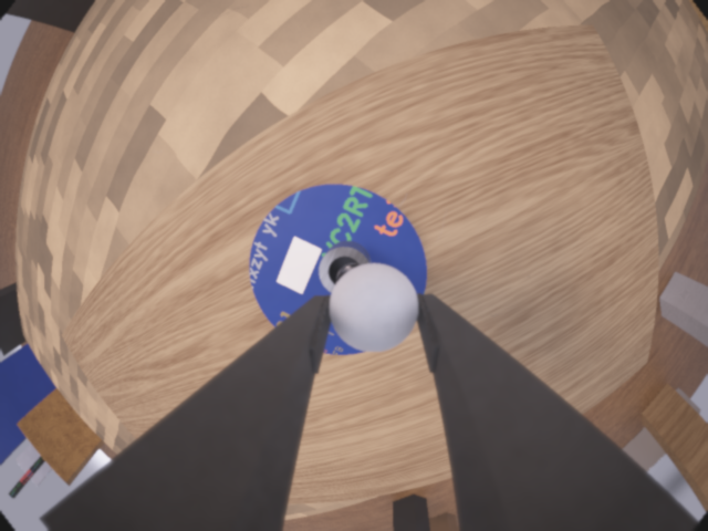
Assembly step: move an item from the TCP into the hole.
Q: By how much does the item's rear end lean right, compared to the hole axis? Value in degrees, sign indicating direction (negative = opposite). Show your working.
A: Leading end at [351, 278]
30 mm back along its center line: [372, 306]
If it were straight, that would be at [345, 308]
The difference has a component of 26.3 px right
At about 3.1 px/mm, that's 26.3 / 3.1 = 8.5 mm
Its rear end leans asin(8.5 / 30) = 16° that way, so its leading end points left
Answer: 16

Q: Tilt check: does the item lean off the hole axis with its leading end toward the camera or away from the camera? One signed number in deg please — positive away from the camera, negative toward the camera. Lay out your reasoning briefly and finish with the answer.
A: Leading end at [351, 278]
30 mm back along its center line: [372, 306]
If it were straight, that would be at [345, 308]
The difference has a component of 7.3 px toward the camera
At about 2.81 px/mm, that's 7.3 / 2.81 = 2.6 mm
Its rear end leans asin(2.6 / 30) = 5° that way, so its leading end points away from the camera
Answer: 5

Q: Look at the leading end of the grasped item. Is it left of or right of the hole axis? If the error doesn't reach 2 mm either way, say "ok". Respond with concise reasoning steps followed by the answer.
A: Leading end at [351, 278], hole at [344, 272]
Gap along the axis ≈ 8.6 mm
Pushed straight in, it lands at [353, 272]
Its miss has a component of 8.1 px right
Scale that way ≈ 2.19 px/mm
Offset = 8.1 / 2.19 = 3.7 mm
Answer: Right

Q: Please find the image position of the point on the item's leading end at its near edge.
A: [355, 263]

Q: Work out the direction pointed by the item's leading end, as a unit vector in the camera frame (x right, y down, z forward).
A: [-0.23, -0.26, 0.94]

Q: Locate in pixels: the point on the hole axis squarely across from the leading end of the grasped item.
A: [342, 278]
